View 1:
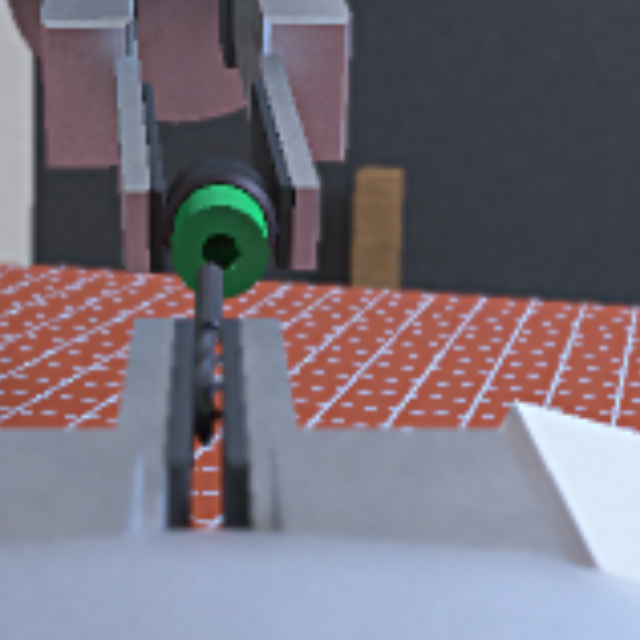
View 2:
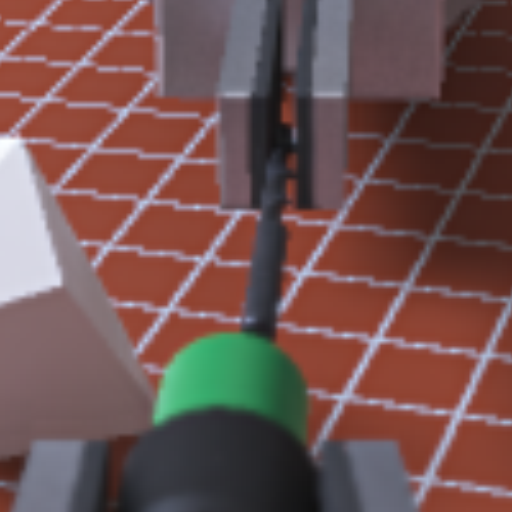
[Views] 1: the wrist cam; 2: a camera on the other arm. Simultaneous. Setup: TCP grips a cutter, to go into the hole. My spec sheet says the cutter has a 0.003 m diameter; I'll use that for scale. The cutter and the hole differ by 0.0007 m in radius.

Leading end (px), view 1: (209, 275)
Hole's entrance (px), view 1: (220, 252)
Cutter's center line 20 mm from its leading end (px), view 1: (208, 327)
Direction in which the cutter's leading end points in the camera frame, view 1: [-0.03, -0.25, 0.97]
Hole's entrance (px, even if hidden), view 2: (234, 400)
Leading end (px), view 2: (258, 333)
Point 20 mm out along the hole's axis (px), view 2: (248, 290)
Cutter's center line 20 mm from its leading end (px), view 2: (270, 242)
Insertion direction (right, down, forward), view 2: [-0.05, 0.45, -0.89]
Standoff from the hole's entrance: 11.7 mm
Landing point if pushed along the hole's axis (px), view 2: (250, 401)
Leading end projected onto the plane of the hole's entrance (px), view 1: (209, 253)

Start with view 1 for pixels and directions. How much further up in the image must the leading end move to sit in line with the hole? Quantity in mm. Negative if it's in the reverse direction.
0.1

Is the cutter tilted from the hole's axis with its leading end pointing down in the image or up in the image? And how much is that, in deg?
2 degrees up

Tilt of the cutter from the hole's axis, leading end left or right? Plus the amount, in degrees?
0 degrees
